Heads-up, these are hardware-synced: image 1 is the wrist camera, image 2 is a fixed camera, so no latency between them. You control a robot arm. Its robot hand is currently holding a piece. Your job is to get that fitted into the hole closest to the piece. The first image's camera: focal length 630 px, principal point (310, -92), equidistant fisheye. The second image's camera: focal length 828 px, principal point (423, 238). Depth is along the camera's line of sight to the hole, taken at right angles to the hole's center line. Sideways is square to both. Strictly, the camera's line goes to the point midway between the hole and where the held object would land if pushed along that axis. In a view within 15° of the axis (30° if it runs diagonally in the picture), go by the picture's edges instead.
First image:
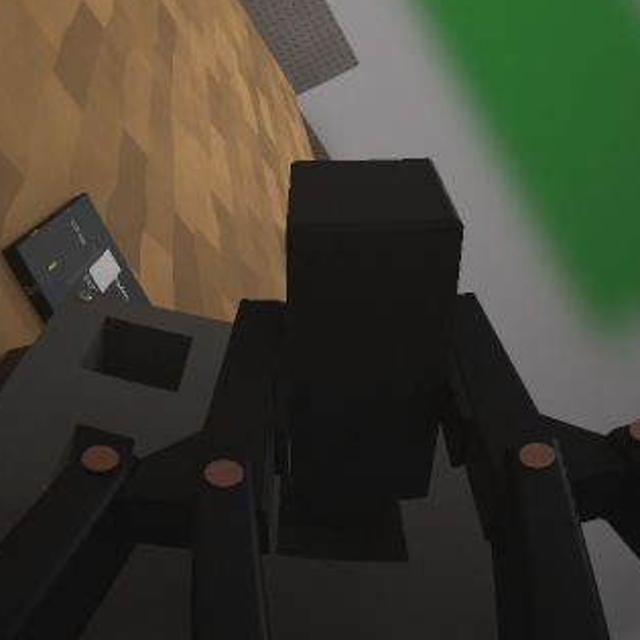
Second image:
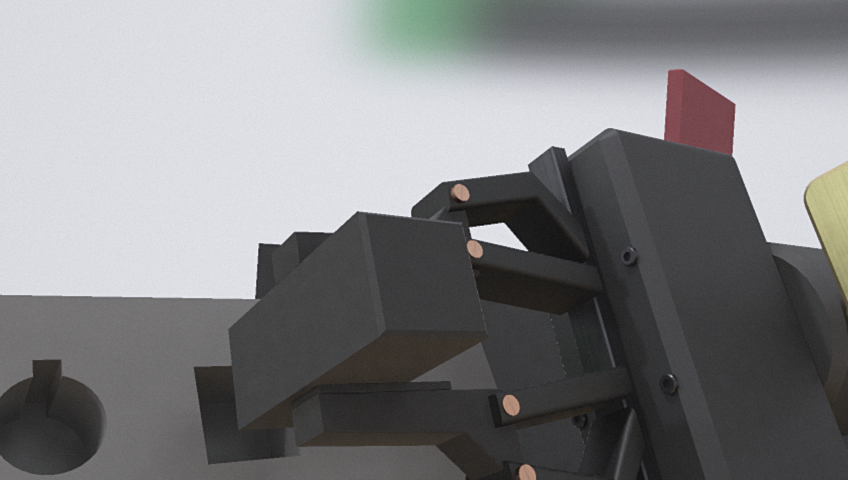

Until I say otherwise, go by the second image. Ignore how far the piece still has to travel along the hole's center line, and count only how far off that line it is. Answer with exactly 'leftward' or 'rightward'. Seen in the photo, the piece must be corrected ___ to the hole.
leftward
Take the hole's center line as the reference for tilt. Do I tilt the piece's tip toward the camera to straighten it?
Yes.
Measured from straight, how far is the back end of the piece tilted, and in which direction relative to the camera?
6°, toward the camera
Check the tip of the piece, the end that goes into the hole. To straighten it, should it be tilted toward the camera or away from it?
Toward the camera
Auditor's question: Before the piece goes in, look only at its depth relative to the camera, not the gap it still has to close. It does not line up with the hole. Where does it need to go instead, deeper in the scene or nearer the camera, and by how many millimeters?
Deeper in the scene, 0.8 mm
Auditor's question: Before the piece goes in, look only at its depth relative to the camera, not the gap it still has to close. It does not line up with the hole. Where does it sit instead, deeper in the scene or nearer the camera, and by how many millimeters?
Nearer the camera, 0.8 mm
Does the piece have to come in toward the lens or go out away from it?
out
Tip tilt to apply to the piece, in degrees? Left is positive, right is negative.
-9°
